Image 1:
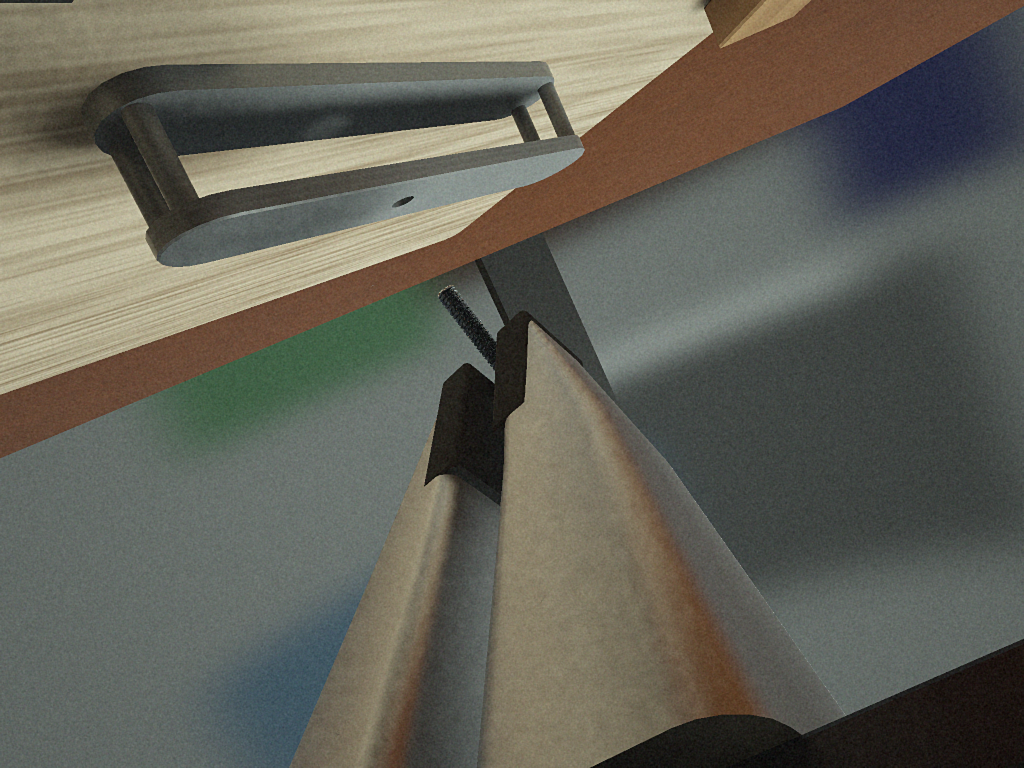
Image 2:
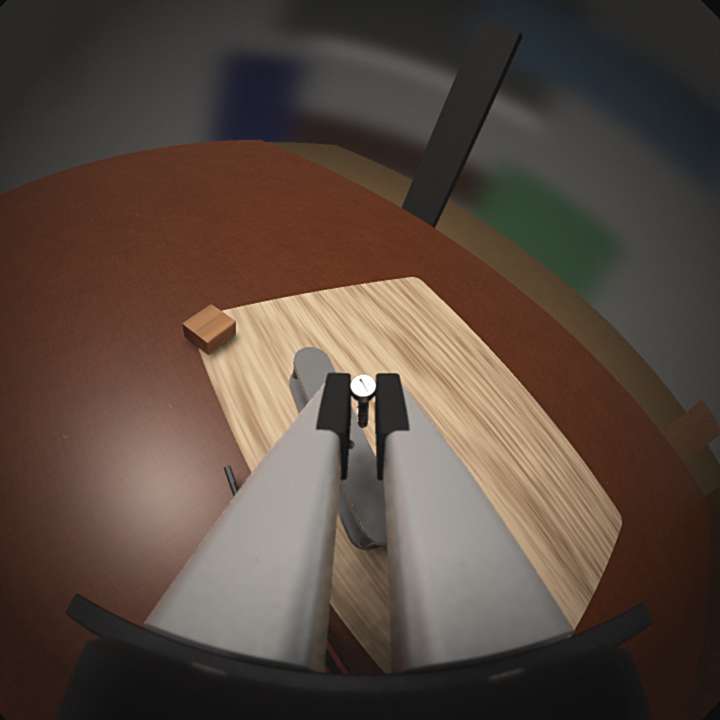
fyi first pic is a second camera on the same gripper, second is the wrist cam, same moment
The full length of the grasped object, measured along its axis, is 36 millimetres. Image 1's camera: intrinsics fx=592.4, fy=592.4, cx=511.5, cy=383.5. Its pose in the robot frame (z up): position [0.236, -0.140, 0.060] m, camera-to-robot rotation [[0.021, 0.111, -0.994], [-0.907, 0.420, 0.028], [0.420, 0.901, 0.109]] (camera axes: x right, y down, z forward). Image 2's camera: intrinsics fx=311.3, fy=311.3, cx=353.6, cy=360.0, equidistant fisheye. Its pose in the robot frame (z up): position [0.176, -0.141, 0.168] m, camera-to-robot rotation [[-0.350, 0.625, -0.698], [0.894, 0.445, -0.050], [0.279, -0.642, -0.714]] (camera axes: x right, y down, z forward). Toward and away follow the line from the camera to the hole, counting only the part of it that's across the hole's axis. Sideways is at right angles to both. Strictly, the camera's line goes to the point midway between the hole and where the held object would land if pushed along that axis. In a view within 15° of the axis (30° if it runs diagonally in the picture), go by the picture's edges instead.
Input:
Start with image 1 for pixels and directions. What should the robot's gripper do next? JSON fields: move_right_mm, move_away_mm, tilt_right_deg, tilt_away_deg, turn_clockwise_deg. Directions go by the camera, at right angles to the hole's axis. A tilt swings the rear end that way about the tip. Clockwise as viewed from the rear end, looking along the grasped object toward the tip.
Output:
{"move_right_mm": 0.0, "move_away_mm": 0.1, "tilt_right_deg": -12, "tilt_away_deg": 15, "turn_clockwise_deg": 0}
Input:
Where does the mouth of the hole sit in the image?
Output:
(402, 201)
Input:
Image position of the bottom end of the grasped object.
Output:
(445, 291)
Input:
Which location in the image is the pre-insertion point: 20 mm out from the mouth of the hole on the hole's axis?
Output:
(439, 280)
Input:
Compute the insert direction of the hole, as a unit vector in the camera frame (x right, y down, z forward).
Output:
[-0.42, -0.90, -0.11]
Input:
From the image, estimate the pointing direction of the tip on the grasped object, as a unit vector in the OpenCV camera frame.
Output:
[-0.61, -0.78, 0.14]
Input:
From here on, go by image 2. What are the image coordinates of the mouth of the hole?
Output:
(349, 444)
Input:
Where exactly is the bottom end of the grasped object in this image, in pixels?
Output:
(362, 423)
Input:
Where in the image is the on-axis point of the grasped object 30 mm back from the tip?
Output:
(363, 392)
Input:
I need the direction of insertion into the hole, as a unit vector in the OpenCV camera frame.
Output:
[-0.28, 0.64, 0.71]
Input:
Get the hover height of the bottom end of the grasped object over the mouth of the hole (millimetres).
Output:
22.9 mm
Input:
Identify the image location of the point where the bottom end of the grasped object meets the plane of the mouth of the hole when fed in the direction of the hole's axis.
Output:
(349, 444)
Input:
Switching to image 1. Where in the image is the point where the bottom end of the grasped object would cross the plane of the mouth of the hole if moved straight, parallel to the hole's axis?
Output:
(402, 201)
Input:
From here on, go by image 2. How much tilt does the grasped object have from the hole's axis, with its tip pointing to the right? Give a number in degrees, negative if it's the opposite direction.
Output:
11
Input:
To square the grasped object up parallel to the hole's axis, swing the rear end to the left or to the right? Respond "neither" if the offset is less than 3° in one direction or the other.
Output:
Right
